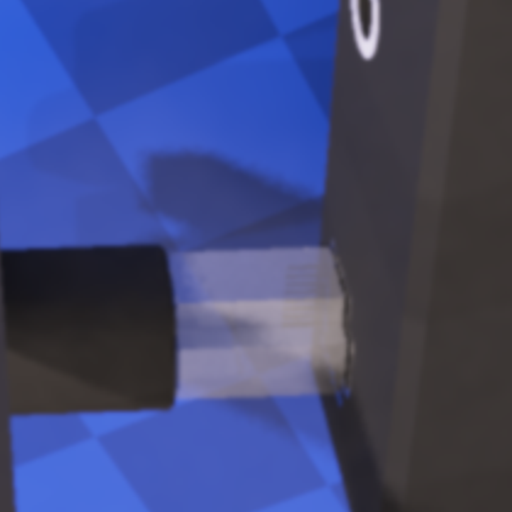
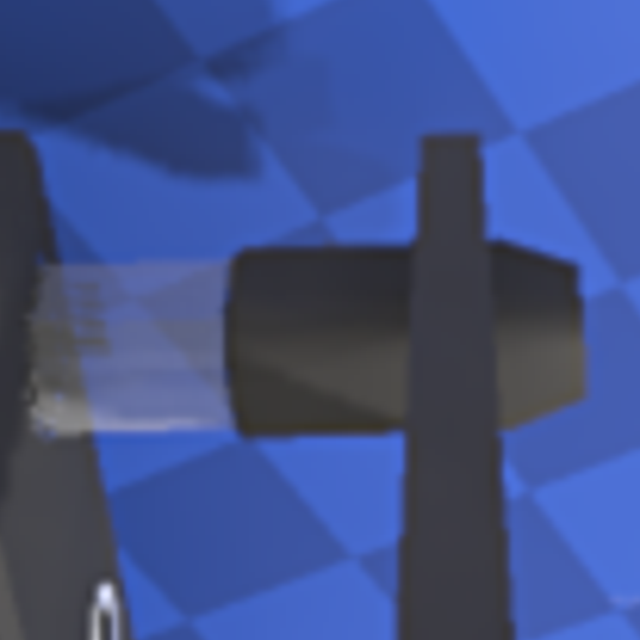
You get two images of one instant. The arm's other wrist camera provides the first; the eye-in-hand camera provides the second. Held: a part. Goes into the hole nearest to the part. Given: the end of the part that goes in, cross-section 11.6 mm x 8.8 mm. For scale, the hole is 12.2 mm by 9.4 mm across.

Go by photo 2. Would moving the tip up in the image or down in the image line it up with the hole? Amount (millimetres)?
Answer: 0.0 mm

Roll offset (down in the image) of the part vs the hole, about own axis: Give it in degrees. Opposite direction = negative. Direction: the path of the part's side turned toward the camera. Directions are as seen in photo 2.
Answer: 0

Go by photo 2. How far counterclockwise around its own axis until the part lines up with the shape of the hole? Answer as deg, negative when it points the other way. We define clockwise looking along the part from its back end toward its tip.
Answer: 0

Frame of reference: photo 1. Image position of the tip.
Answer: (334, 320)

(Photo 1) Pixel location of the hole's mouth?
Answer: (336, 322)

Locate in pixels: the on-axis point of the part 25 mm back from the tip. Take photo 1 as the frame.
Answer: (59, 329)

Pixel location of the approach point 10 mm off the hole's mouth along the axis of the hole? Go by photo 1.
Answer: (226, 326)

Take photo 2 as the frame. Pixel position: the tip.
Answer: (47, 349)

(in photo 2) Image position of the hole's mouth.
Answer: (45, 349)

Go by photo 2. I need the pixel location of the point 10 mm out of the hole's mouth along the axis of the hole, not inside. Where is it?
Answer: (170, 345)

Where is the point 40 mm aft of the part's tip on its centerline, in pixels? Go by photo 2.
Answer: (552, 332)

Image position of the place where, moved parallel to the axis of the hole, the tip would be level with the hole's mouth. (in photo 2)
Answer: (46, 349)

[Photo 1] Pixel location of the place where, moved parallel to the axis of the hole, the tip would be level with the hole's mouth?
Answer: (336, 320)

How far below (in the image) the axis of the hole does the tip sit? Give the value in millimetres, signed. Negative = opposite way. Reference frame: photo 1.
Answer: -0.2
